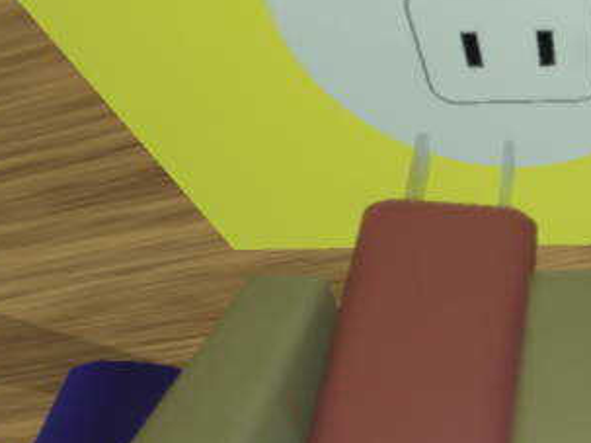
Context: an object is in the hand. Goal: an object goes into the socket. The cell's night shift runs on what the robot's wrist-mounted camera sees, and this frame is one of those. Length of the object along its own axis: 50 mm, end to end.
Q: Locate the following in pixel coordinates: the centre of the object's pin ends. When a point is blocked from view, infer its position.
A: [467, 149]
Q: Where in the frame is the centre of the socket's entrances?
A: [509, 49]
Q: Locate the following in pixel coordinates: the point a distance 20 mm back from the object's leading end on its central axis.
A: [451, 261]
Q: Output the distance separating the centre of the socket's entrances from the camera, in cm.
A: 11.8 cm
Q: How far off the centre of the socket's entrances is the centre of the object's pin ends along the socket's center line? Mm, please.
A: 23.0 mm
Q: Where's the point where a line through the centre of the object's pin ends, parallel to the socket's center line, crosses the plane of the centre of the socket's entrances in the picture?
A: [481, 49]
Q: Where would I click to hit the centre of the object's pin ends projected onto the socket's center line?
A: [498, 149]
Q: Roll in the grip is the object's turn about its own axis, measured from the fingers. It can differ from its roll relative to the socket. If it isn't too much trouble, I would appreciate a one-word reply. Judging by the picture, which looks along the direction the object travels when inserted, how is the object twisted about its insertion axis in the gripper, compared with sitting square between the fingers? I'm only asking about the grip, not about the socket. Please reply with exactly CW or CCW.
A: CW
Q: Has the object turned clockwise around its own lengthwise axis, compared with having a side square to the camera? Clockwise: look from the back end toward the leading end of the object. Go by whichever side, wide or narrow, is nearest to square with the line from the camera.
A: No
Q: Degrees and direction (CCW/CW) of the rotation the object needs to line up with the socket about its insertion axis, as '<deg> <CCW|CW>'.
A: 8 CCW
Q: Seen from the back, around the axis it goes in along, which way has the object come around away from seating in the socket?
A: Clockwise
